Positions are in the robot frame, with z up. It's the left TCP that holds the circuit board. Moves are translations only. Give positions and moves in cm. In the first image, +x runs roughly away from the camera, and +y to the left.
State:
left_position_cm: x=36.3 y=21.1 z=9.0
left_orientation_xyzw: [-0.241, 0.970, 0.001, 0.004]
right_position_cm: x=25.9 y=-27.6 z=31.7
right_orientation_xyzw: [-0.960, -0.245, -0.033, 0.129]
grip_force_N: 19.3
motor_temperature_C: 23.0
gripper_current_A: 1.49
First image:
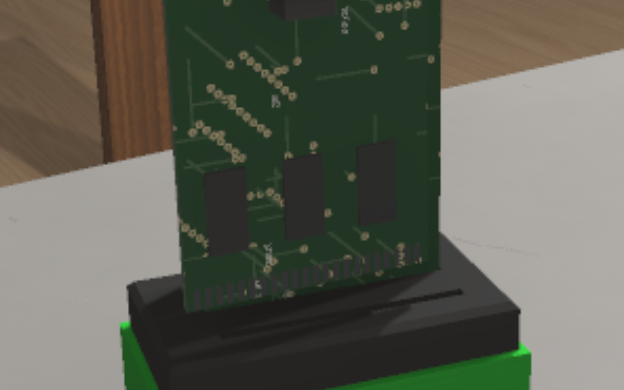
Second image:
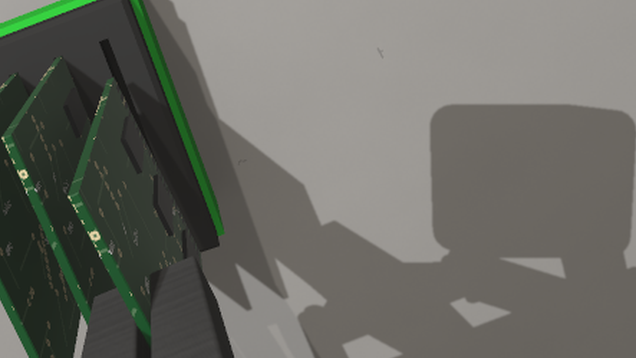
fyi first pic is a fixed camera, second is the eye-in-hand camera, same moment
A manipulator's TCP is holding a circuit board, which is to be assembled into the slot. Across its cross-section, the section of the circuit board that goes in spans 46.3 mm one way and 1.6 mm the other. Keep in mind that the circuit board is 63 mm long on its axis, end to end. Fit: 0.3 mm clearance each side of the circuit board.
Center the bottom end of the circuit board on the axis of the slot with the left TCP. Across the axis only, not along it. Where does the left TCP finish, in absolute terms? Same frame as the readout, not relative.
x=36.7 y=20.5 z=9.0
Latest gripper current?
1.49 A
